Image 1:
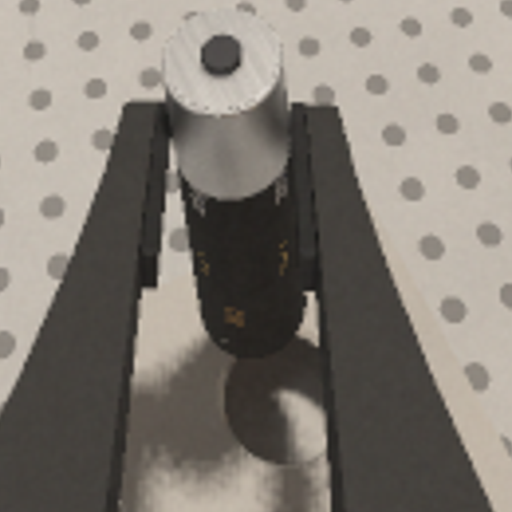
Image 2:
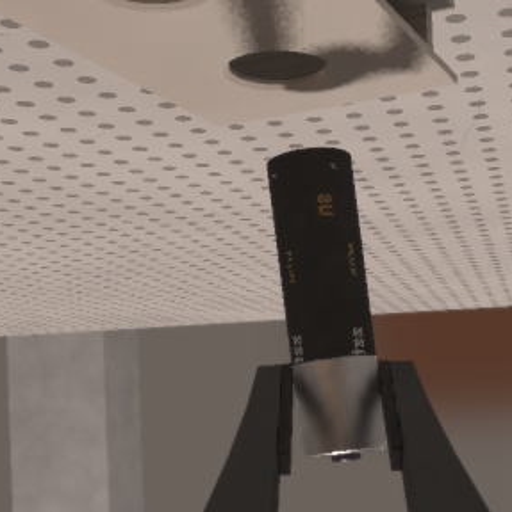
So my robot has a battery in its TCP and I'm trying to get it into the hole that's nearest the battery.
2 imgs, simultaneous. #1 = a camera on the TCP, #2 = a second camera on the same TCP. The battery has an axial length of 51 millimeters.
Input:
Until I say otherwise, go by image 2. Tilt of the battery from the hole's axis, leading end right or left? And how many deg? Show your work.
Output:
Leading end at [308, 158]
50 mm back along its center line: [345, 453]
If it were straight, that would be at [319, 455]
The difference has a component of 26.3 px right
At about 5.97 px/mm, that's 26.3 / 5.97 = 4.4 mm
Its back end leans asin(4.4 / 50) = 5° that way, so its leading end points left
Final answer: Left, 5°
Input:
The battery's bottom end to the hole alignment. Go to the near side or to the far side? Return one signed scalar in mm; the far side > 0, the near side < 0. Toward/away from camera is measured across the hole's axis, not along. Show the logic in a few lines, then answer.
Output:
Image 2: leading end at [308, 158], hole at [278, 71]
Image 1: leading end at [253, 302], hole at [283, 393]
Let g be the gap along the axis, d the offset away from image 2's camera, and s the offset to the right in image 2
s ≈ 4.5 mm
In image 2 it looks 13.9 mm out along the axis: 0.94 g + 0.35 d = 13.9
In image 1 it looks 9.5 mm out along the axis: 0.44 g + 0.9 d - 0.04 s = 9.5
Solving: g = 13.2 mm, d = 4.3 mm
Final answer: -4.3
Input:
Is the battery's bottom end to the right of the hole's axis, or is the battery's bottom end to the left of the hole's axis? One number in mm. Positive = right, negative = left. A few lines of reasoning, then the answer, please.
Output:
Leading end at [308, 158], hole at [278, 71]
Gap along the axis ≈ 13.2 mm
Pushed straight in, it lands at [305, 80]
Its miss has a component of 27.0 px right
Scale that way ≈ 6.05 px/mm
Offset = 27.0 / 6.05 = 4.5 mm
Final answer: 4.5
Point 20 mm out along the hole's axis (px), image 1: [288, 309]
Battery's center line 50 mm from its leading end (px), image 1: [221, 58]
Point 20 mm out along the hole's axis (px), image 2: [282, 193]
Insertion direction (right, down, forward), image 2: [-0.04, -1.00, 0.01]
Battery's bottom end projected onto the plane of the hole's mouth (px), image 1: [251, 357]
